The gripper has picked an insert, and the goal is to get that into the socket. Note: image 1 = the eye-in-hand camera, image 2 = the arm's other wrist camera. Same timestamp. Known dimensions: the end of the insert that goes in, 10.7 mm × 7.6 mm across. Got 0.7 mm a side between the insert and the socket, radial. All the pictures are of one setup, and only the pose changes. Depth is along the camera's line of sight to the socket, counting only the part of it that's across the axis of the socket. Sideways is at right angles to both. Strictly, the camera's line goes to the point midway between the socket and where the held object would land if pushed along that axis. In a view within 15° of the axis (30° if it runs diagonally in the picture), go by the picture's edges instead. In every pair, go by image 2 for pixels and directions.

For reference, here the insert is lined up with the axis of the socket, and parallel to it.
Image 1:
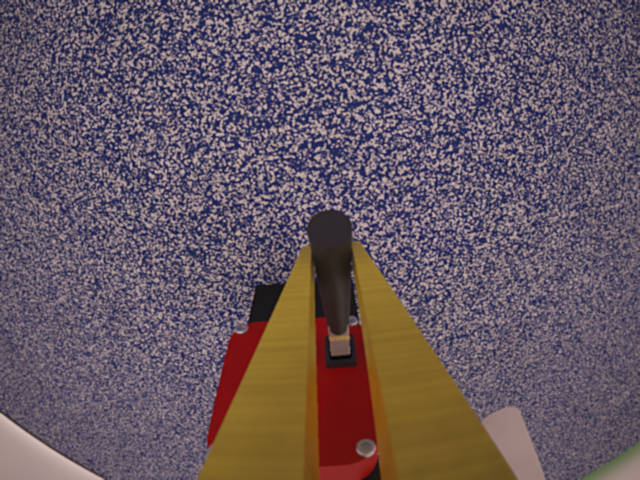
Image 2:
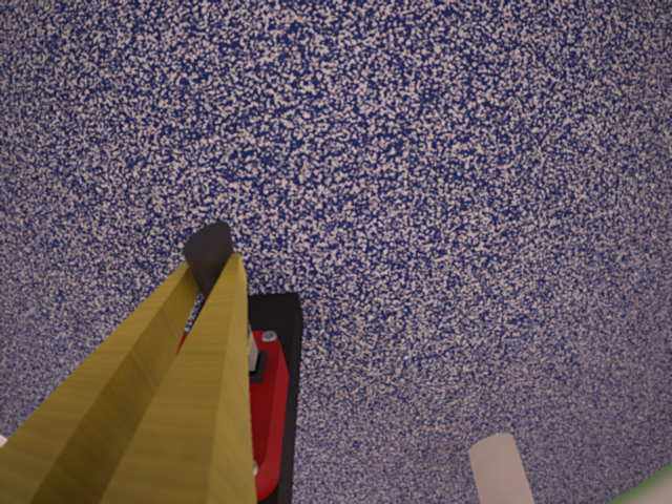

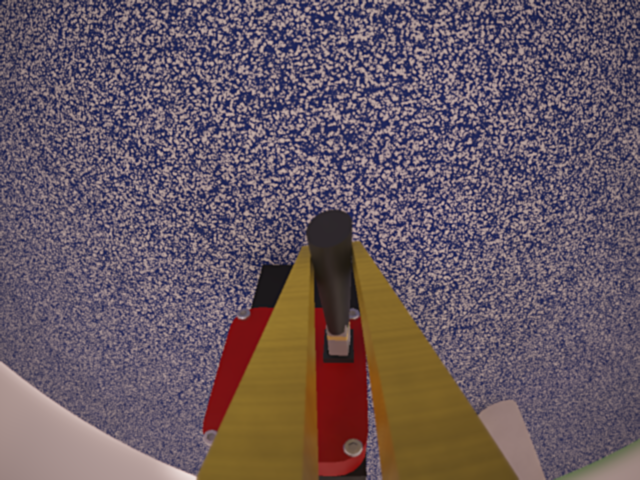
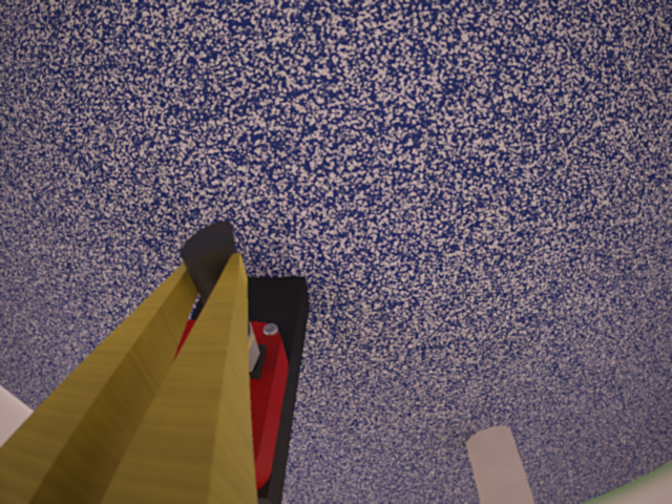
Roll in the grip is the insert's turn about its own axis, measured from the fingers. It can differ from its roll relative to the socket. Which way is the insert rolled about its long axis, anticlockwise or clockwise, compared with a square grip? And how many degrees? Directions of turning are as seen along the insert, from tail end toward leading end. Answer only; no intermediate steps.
Clockwise, 10 degrees
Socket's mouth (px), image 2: (247, 358)
